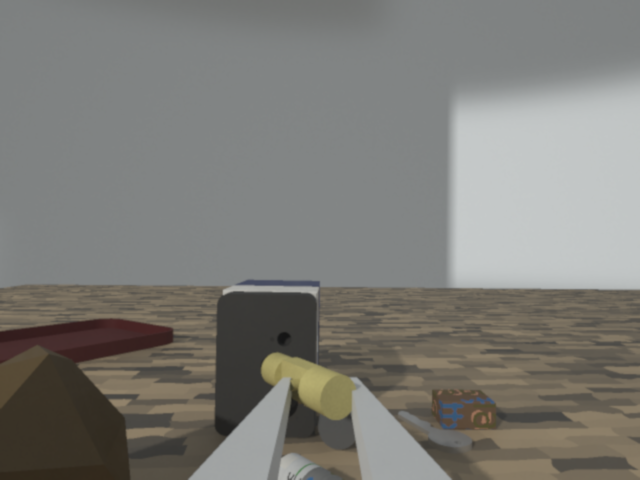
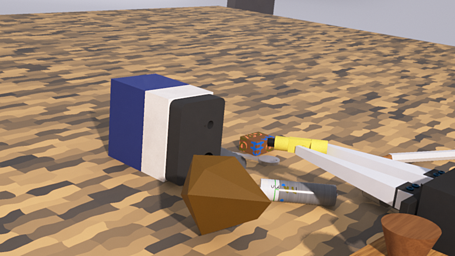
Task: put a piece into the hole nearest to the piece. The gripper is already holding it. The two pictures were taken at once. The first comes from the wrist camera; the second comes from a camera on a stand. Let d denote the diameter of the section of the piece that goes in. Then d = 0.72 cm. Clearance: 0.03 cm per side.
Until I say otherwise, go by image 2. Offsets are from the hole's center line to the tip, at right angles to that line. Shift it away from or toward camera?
Away
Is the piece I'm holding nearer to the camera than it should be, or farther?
It's nearer than it should be.
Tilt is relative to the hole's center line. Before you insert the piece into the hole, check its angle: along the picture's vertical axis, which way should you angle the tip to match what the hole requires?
Up
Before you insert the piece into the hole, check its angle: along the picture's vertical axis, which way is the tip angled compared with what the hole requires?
Down
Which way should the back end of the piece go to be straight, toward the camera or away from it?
Toward the camera, by 30°.
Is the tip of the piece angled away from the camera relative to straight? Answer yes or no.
no
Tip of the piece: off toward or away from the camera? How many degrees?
Toward, 30°
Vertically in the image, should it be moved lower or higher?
Lower
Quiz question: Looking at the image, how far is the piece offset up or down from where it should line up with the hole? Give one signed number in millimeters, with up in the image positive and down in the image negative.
+3.1 mm
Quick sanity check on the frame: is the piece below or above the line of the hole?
Above
